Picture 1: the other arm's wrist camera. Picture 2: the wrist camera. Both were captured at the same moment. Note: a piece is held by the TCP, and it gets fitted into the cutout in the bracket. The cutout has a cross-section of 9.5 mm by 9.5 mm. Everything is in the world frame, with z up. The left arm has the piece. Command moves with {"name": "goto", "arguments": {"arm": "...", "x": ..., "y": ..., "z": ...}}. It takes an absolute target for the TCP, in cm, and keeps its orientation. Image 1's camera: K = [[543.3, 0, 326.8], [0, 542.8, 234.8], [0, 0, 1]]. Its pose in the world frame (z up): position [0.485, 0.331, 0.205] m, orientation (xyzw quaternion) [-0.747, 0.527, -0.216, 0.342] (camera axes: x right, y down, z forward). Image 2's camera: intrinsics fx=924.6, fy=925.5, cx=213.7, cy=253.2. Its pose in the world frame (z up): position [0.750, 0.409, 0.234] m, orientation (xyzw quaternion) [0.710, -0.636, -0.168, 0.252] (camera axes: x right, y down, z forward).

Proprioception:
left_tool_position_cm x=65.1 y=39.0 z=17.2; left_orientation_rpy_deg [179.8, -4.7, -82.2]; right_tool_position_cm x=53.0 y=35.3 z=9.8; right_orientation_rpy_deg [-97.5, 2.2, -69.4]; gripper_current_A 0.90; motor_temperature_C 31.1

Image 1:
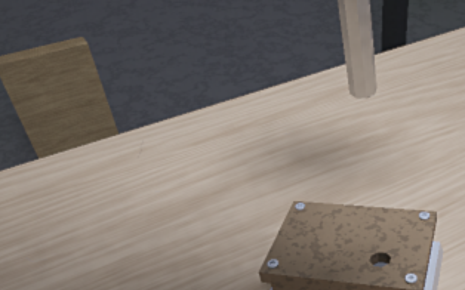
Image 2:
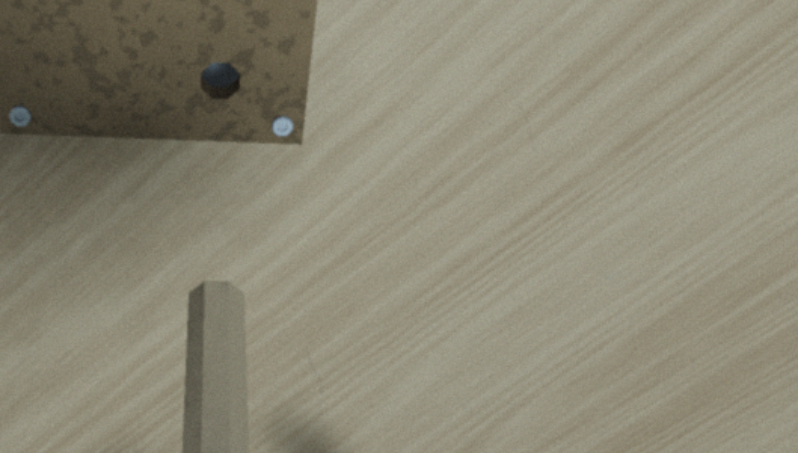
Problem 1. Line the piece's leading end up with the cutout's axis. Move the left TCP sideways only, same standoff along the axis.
{"name": "goto", "arguments": {"arm": "left", "x": 65.3, "y": 38.9, "z": 17.2}}
